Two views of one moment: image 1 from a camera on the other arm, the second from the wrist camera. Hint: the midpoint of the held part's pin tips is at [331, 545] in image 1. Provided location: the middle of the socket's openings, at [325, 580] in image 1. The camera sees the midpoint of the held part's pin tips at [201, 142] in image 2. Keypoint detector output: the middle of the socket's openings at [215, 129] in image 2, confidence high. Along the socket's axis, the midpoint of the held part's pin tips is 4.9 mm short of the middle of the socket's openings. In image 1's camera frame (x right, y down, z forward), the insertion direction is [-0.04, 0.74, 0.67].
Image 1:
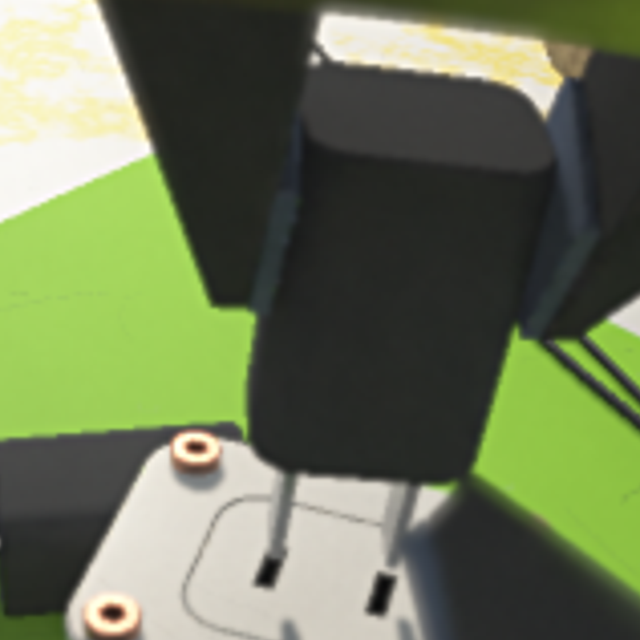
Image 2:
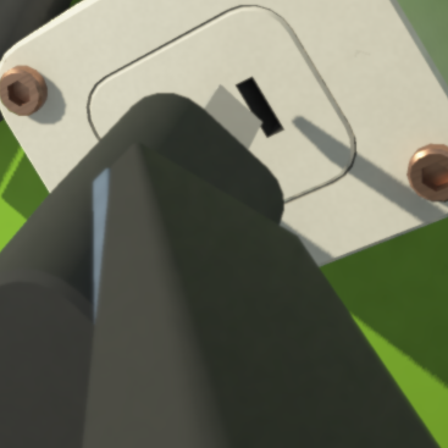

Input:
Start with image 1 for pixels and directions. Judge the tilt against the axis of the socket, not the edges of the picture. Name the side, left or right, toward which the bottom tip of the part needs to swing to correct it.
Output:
right

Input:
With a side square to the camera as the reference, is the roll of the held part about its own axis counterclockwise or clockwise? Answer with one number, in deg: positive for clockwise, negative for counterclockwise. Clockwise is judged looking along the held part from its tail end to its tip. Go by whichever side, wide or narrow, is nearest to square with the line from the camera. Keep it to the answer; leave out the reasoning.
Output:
-12

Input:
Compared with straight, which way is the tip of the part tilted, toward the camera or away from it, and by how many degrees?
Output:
Away from the camera, 3°

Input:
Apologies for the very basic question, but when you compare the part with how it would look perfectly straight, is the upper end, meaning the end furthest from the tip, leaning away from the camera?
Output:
No

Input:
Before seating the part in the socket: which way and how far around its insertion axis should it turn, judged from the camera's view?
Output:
clockwise 17°

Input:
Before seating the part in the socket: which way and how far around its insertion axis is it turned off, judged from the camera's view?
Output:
counterclockwise 17°
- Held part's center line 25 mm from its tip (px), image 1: [371, 365]
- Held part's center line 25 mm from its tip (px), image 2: [138, 244]
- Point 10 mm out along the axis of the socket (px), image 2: [189, 161]
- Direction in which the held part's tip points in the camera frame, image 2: [0.33, -0.28, 0.90]
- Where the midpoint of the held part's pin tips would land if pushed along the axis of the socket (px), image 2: [213, 126]
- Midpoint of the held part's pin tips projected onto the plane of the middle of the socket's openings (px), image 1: [326, 578]

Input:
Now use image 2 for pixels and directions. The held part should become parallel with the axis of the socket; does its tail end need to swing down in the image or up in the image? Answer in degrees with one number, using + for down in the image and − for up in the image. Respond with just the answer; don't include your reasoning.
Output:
0
